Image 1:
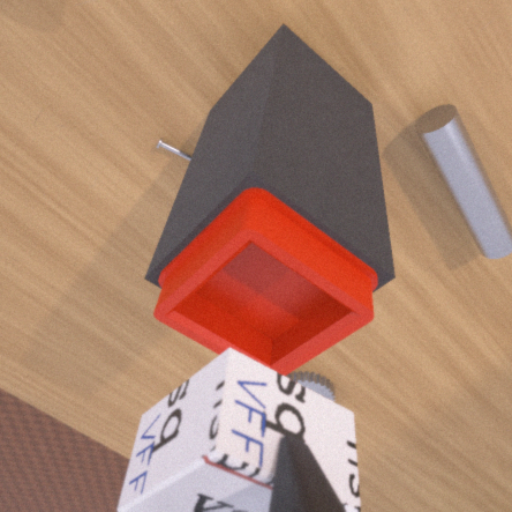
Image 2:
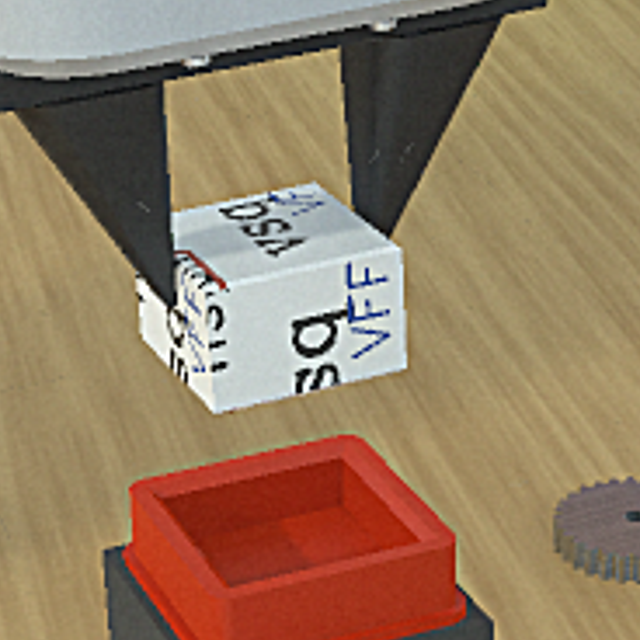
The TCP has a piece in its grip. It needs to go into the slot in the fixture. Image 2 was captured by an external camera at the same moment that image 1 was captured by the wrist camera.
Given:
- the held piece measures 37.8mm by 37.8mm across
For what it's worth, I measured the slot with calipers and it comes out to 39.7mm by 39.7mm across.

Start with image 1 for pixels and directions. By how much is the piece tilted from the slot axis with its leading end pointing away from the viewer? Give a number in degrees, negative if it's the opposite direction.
0

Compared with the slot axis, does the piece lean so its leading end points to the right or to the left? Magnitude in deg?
Left, 2 deg

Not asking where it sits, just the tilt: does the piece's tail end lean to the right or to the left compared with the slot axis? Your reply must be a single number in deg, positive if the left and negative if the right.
-2

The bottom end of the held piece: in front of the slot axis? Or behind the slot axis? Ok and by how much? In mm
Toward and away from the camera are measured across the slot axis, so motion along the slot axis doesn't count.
In front, 4.6 mm
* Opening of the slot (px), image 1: (261, 315)
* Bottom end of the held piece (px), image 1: (246, 411)
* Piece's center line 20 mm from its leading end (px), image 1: (238, 492)
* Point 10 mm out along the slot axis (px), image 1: (257, 341)
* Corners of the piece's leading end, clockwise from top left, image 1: (147, 412), (230, 347), (348, 409), (257, 460)
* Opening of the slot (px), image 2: (289, 512)
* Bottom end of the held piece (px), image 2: (272, 356)
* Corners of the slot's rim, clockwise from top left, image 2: (159, 489), (341, 448), (424, 535), (232, 581)
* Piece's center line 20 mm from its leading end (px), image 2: (265, 256)
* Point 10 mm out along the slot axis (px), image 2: (287, 467)
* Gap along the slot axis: 35.6 mm
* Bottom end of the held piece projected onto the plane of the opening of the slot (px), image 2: (278, 523)
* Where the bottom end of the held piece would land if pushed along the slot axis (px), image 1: (260, 305)

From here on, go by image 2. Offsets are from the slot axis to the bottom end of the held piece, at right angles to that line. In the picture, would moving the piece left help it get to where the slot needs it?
No
